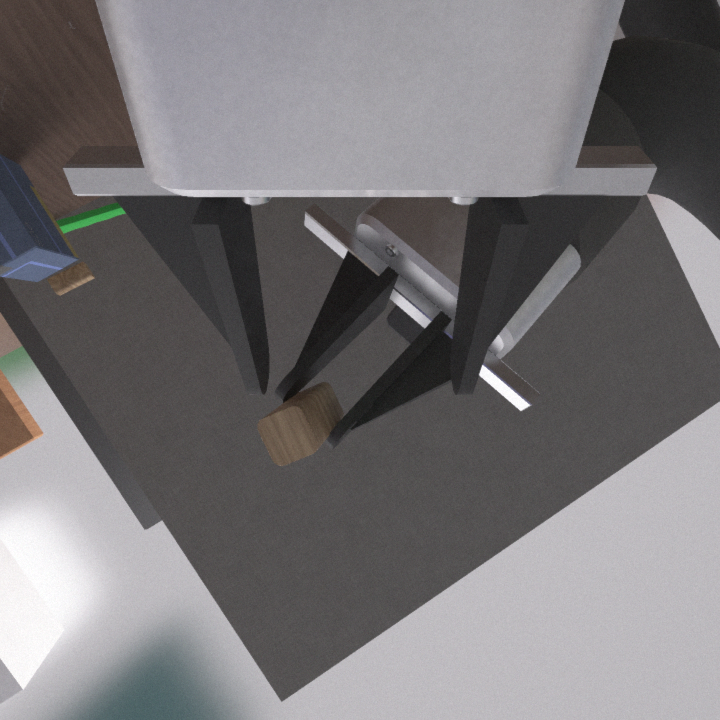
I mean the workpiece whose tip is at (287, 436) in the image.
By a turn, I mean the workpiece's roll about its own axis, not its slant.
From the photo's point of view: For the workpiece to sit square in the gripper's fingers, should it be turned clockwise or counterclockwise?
counterclockwise

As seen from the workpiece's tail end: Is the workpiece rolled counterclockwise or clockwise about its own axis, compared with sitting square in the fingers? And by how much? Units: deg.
counterclockwise, 26°

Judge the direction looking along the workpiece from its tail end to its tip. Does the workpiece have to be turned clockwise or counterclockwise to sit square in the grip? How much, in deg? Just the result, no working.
clockwise, 26°

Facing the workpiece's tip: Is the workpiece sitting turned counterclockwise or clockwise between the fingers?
clockwise
